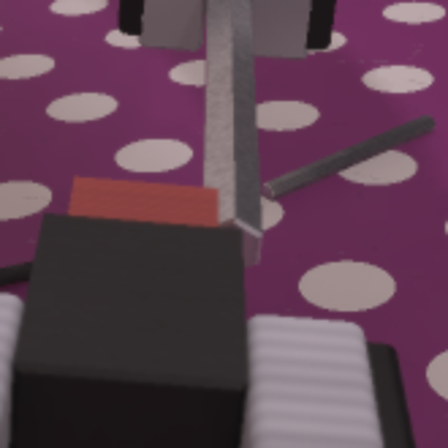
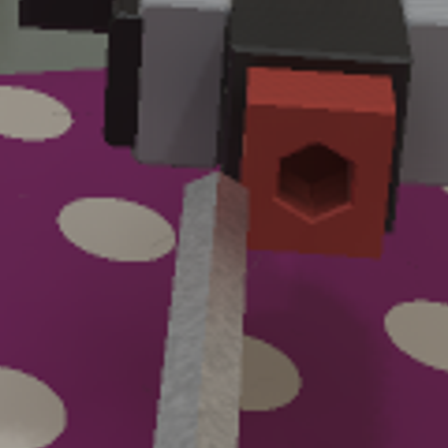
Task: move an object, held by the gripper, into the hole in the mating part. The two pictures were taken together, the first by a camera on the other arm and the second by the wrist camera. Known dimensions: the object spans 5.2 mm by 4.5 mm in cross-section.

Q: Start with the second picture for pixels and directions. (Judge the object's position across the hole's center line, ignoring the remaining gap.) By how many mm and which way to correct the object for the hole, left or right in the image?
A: 7.1 mm right

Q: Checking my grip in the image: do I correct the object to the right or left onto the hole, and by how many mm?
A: Right, 7.1 mm
